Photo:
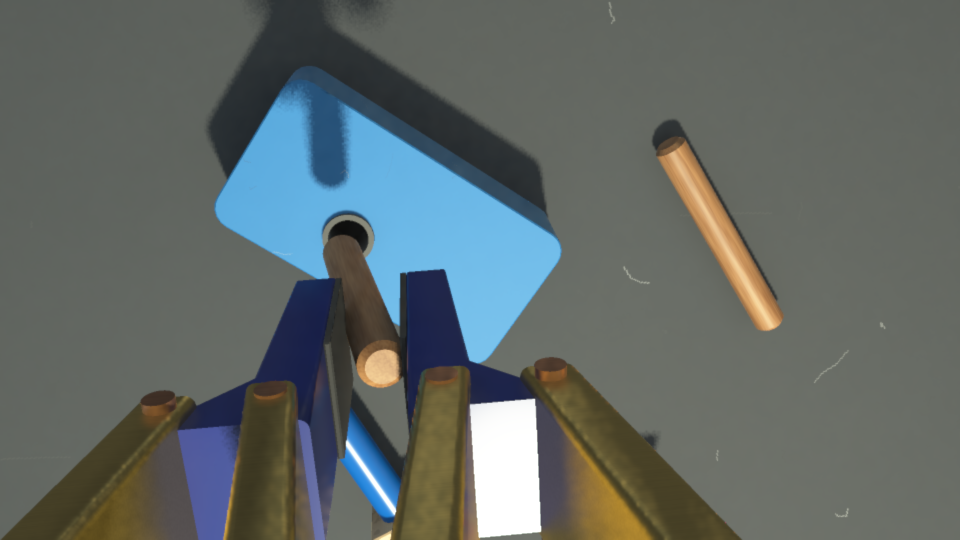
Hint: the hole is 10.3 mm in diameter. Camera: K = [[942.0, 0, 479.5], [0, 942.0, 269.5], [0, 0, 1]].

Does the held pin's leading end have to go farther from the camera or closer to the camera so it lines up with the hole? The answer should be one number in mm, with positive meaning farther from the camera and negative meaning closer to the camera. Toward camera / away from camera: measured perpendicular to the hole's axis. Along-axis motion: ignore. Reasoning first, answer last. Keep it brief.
Leading end at (341, 251), hole at (348, 239)
Gap along the axis ≈ 19.2 mm
Pushed straight in, it lands at (346, 227)
Its miss has a component of 11.8 px closer to the camera
Scale that way ≈ 3.74 px/mm
Offset = 11.8 / 3.74 = 3.2 mm
Answer: 3.2
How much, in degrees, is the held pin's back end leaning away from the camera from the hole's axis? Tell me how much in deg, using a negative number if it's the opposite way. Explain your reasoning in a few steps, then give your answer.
Leading end at (341, 251)
50 mm back along its center line: (371, 333)
If it were straight, that would be at (324, 340)
The difference has a component of 13.1 px closer to the camera
At about 4.95 px/mm, that's 13.1 / 4.95 = 2.6 mm
Its back end leans asin(2.6 / 50) = 3° that way, so its leading end points farther from the camera
Answer: -3
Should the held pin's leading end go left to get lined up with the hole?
no
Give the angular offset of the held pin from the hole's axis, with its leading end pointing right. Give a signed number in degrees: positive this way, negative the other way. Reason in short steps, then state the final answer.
Leading end at (341, 251)
50 mm back along its center line: (371, 333)
If it were straight, that would be at (324, 340)
The difference has a component of 44.4 px right
At about 5.45 px/mm, that's 44.4 / 5.45 = 8.1 mm
Its back end leans asin(8.1 / 50) = 9° that way, so its leading end points left
Answer: -9
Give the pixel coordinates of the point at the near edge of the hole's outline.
(351, 220)
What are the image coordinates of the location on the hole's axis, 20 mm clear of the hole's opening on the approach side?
(343, 266)
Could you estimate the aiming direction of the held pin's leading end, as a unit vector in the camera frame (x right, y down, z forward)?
[-0.25, -0.32, 0.92]
